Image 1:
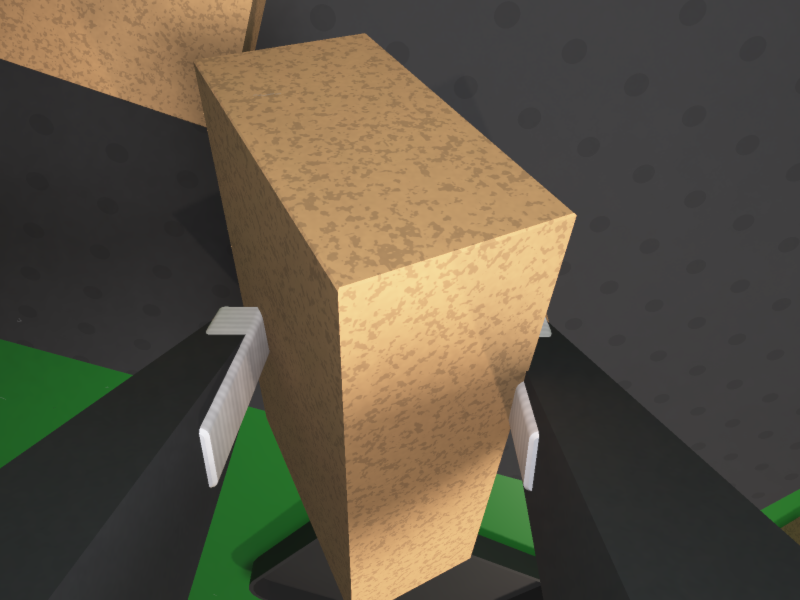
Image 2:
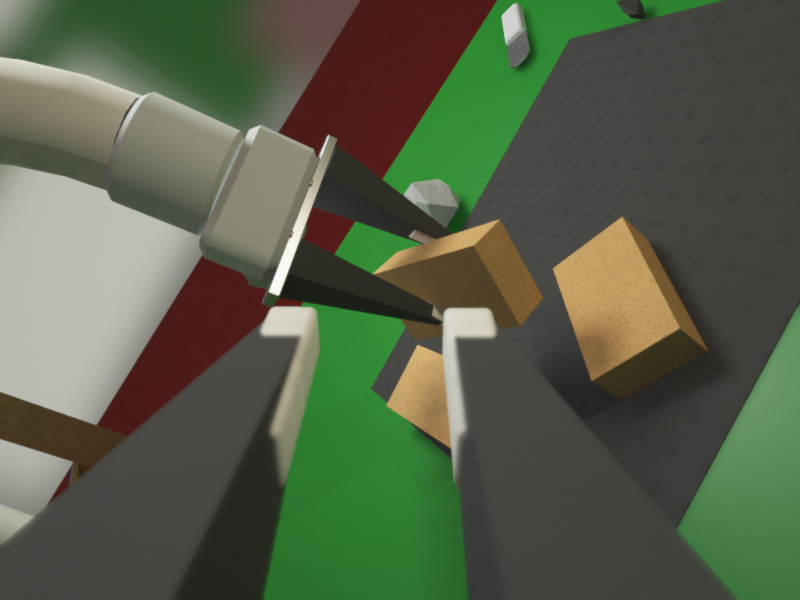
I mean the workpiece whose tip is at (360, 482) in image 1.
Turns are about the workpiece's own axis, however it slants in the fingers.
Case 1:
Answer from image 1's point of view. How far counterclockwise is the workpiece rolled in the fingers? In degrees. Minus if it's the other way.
+28
